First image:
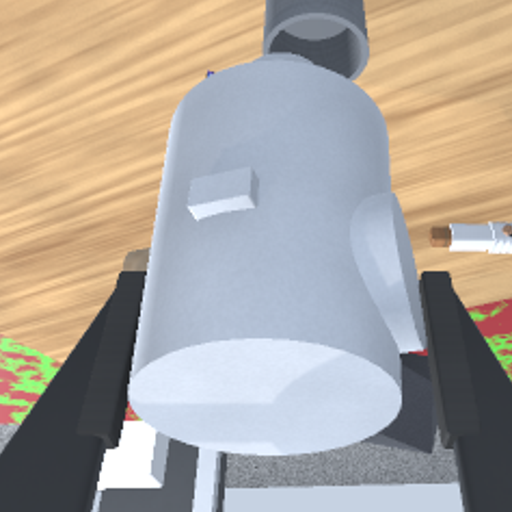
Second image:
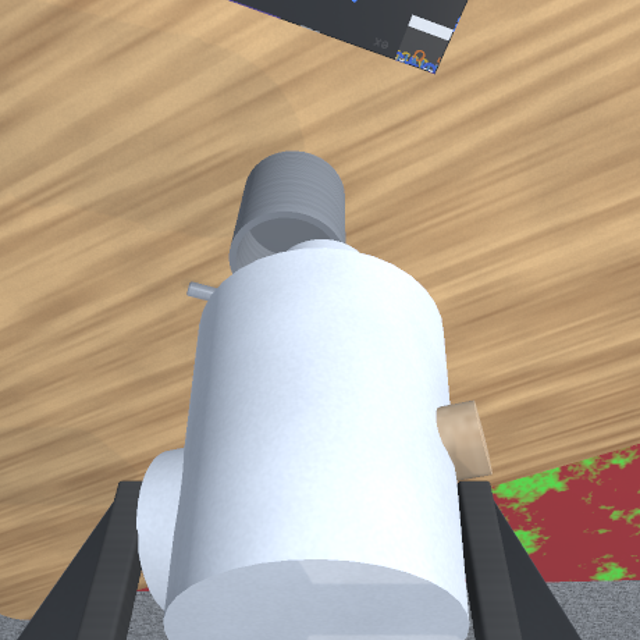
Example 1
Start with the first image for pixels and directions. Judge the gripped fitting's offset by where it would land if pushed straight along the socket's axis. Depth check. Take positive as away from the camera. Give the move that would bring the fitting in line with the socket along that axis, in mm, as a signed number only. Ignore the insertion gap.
-2.7
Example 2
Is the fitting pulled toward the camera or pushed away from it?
pushed
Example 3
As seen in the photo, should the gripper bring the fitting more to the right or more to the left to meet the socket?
It should bring it more to the right.
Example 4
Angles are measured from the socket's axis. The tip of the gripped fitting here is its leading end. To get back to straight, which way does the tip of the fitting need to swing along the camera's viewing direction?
Toward the camera
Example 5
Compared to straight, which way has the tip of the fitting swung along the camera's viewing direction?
Away from the camera
